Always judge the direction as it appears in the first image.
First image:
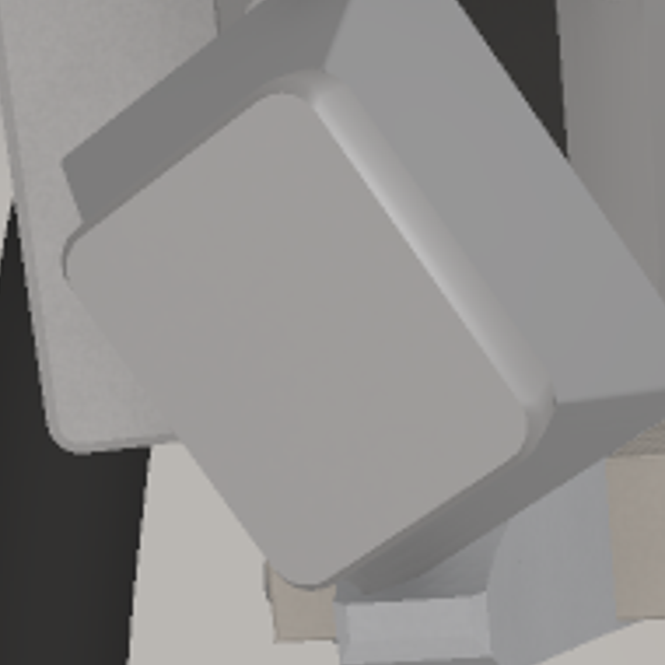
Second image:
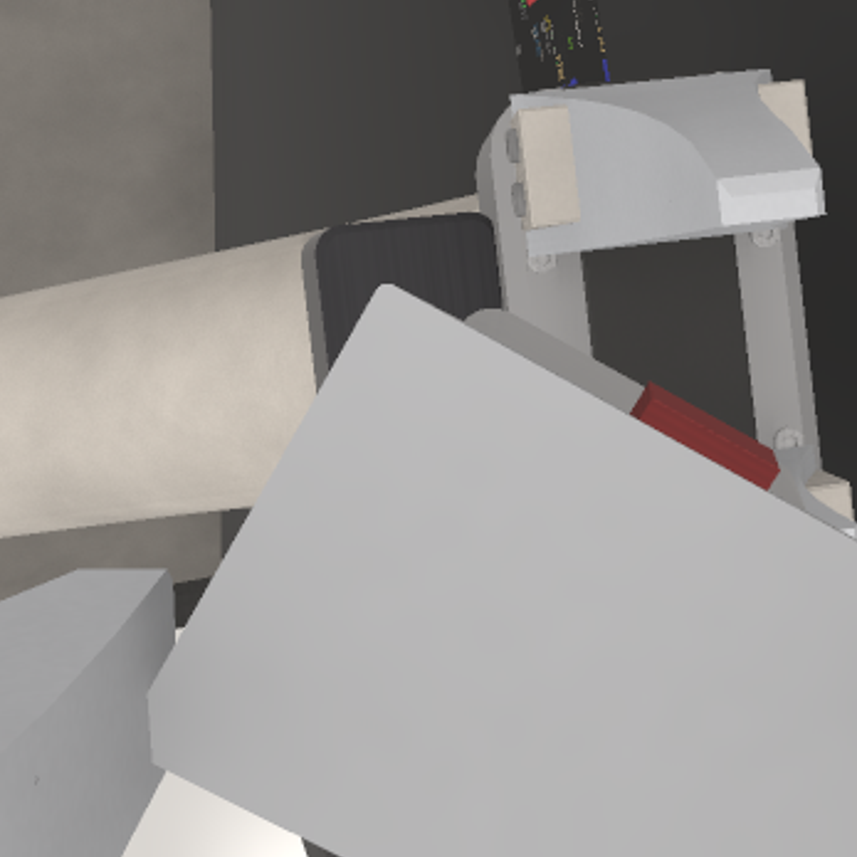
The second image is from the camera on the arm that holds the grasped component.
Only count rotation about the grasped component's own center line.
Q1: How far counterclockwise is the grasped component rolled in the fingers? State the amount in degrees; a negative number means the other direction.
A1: 30
